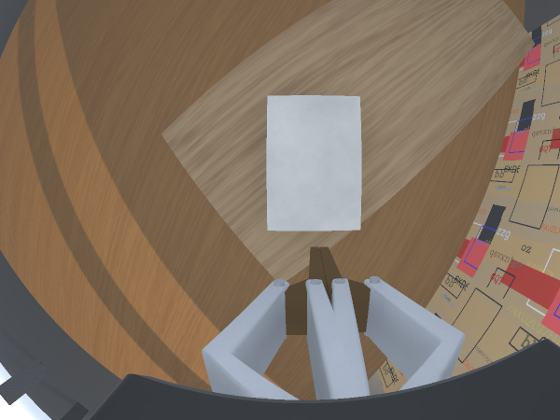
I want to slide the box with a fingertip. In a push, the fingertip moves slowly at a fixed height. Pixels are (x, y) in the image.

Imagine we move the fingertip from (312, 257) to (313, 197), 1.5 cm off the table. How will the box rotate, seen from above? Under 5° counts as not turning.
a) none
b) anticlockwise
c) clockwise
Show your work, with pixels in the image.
In the image, it goes mostly up.
The center of mass is at (313, 163).
The push's line passes through the center of mass.
Pushing up, through the center of mass, slides it with almost no turn.
Answer: a
